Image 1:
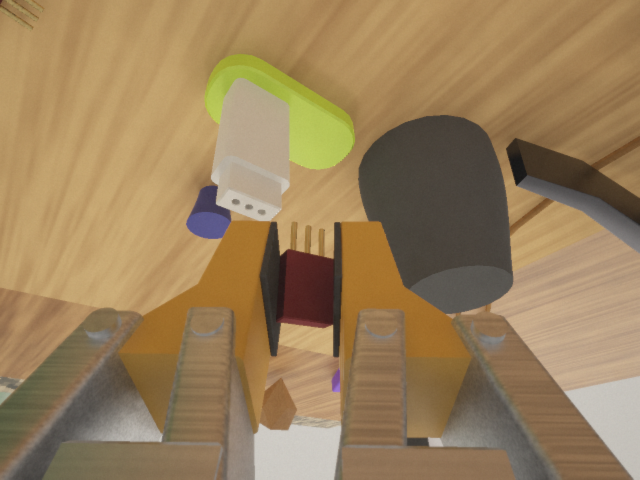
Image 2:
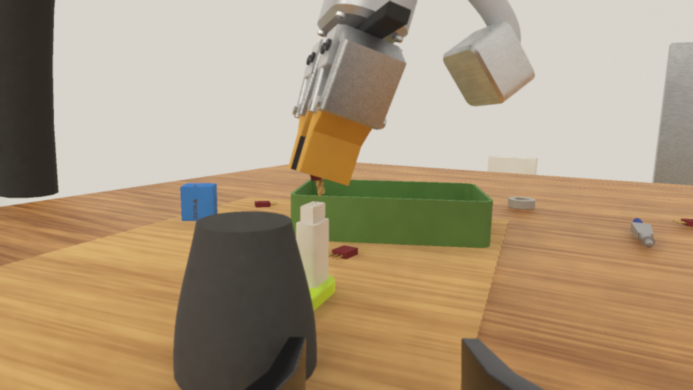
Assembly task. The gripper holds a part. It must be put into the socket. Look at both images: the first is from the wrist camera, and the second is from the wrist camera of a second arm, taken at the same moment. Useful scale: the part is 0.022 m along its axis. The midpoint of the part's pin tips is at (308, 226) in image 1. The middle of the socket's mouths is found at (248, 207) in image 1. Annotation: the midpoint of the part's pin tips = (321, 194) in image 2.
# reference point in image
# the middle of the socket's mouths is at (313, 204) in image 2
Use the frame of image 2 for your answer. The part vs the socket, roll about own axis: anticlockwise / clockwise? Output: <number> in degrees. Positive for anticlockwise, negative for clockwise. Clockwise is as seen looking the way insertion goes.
+9
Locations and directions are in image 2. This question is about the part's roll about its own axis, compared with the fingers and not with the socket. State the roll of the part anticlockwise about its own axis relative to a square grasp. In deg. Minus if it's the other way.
-29
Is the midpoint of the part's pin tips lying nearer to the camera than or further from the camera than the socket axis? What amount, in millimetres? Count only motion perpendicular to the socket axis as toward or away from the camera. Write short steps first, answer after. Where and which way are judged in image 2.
Image 2: tip at (321, 194), socket at (313, 204)
Image 1: tip at (308, 226), socket at (248, 207)
Let g be the gap along the axis, d the offset away from image 2's camera, and s the offset to the right in image 2
s ≈ 4.2 mm
In image 2 it looks 4.6 mm out along the axis: 0.98 g + 0.19 d = 4.6
In image 1 it looks 13.7 mm across the axis (right is positive): -1.0 d + 0.02 s = 13.7
Solving: g = 7.3 mm, d = -13.6 mm
Final answer: 13.6 mm nearer
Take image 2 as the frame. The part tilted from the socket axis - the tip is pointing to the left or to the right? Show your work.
Tip at (321, 194)
10 mm back along its center line: (318, 173)
If it were straight, that would be at (321, 173)
The difference has a component of 3.7 px to the left
At about 2.15 px/mm, that's 3.7 / 2.15 = 1.7 mm
Its rear end leans asin(1.7 / 10) = 10° that way, so its tip points to the right
Final answer: Right
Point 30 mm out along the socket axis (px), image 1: (239, 324)
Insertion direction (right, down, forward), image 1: [-0.05, -0.81, 0.58]
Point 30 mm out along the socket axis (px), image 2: (313, 143)
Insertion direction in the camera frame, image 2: [-0.02, 0.99, 0.17]
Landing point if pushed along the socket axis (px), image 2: (321, 209)
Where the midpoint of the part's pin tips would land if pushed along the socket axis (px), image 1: (307, 202)
